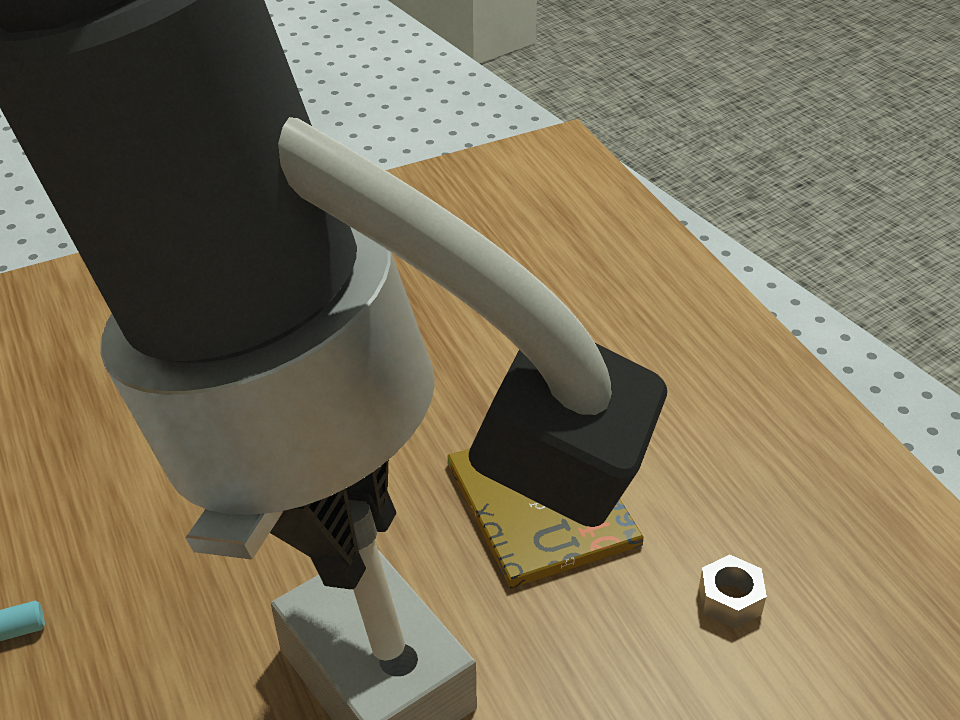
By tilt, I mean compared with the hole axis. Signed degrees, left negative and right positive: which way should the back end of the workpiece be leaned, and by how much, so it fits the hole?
+8.6°
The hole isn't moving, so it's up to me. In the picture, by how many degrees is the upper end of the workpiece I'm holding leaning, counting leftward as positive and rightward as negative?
8.6°
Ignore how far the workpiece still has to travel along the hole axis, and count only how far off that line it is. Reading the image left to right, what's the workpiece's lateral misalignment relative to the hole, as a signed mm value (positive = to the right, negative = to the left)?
-2.3 mm
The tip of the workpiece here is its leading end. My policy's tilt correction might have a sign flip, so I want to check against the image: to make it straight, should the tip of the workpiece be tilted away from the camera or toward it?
The tip should be tilted away from the camera.
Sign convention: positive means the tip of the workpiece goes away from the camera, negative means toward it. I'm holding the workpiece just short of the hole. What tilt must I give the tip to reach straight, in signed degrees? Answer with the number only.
16.1
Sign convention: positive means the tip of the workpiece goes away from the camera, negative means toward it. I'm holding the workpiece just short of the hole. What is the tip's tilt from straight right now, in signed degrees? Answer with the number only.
-16.1
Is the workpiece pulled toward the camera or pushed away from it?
pushed
